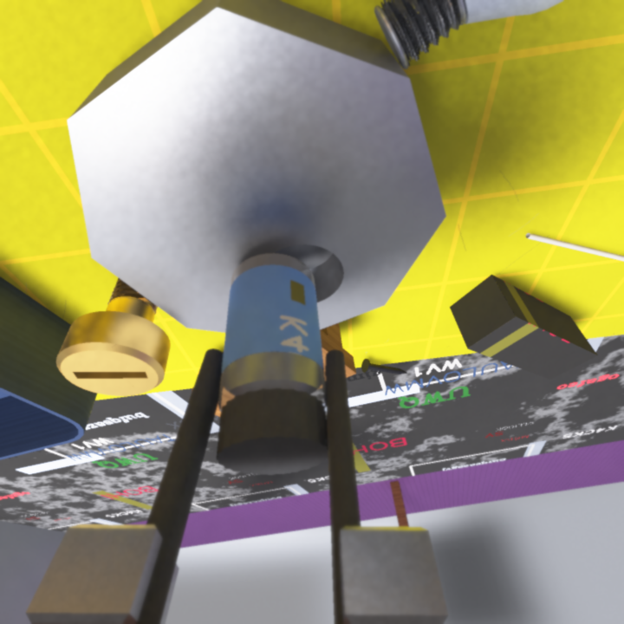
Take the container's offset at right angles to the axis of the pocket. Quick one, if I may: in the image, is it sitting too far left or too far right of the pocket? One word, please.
left
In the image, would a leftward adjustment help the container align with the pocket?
No
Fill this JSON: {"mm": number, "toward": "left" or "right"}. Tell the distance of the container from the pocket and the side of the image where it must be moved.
{"mm": 10.8, "toward": "right"}
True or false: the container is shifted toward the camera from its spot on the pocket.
True
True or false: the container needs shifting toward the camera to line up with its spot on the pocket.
False
